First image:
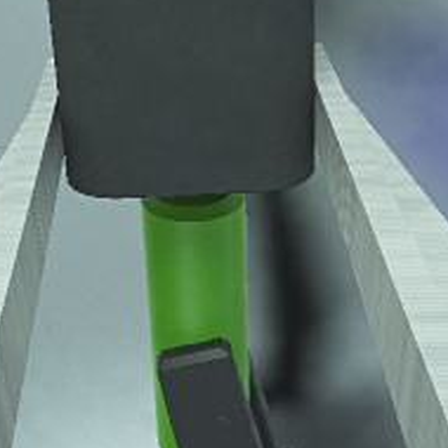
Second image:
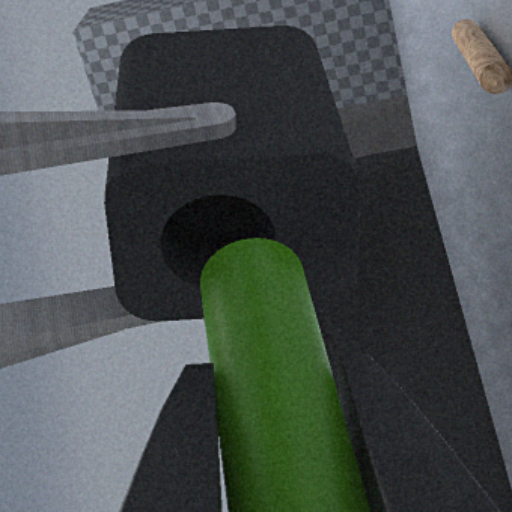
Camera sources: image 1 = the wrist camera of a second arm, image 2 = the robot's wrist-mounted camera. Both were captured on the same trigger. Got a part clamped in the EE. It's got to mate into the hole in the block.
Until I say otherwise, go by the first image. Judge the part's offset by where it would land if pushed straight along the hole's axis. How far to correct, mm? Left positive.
0.6 mm
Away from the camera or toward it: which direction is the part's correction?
Toward the camera.
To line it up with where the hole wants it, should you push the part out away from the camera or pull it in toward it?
Pull in
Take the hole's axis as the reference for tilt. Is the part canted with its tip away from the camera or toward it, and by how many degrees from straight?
Tip toward the camera, 3.0°
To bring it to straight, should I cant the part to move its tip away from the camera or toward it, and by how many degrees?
Tip away from the camera, 3.0°
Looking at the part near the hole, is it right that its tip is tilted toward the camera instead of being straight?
Yes
